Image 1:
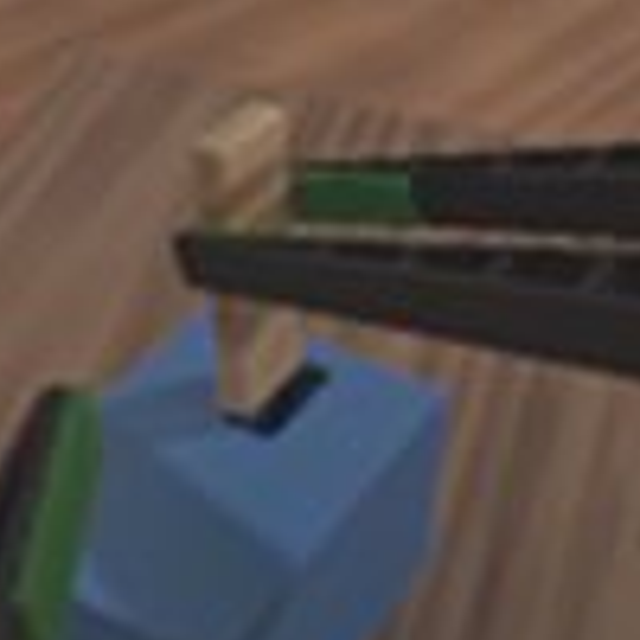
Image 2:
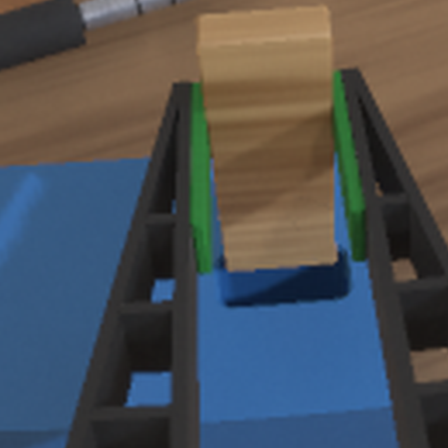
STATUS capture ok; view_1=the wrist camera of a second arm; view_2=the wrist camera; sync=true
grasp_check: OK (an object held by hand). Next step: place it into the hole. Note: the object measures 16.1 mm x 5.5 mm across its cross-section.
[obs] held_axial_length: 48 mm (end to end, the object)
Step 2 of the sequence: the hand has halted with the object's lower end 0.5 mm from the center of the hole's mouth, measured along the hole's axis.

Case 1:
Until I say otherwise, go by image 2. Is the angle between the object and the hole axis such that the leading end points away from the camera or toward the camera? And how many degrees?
toward, 7°
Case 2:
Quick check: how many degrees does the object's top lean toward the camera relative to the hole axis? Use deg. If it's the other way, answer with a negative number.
-7
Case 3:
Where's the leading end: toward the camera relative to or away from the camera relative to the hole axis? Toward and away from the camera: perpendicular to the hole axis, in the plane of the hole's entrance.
away
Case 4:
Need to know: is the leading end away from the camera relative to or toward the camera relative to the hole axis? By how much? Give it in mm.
away, 3.5 mm
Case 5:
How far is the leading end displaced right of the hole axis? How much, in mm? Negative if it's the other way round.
-0.1
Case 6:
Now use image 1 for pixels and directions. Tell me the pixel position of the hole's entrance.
(279, 395)
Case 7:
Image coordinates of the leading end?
(260, 386)
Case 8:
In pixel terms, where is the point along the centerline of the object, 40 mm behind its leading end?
(242, 170)
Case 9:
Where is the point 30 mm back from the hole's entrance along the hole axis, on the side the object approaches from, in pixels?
(286, 244)
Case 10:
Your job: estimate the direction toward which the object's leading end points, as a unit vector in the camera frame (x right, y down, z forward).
[-0.01, 0.86, 0.51]
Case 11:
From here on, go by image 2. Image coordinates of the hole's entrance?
(282, 276)
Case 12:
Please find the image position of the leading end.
(280, 254)
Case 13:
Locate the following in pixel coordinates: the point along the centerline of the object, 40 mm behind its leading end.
(265, 67)
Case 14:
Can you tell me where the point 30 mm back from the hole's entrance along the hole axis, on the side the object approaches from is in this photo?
(273, 167)
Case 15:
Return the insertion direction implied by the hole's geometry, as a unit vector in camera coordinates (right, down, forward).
[0.02, 0.68, 0.73]
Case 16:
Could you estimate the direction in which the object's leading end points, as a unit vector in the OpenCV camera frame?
[0.03, 0.76, 0.65]
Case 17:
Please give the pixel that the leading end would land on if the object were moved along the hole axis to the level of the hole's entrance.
(280, 255)
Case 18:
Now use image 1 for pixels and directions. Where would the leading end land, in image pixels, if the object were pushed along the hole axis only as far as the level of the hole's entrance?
(260, 388)
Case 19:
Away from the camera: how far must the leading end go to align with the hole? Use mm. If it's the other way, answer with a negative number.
-1.7
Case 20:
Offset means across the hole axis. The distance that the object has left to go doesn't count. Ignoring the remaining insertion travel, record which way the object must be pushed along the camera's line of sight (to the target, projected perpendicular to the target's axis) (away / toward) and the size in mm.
Toward, 1.7 mm
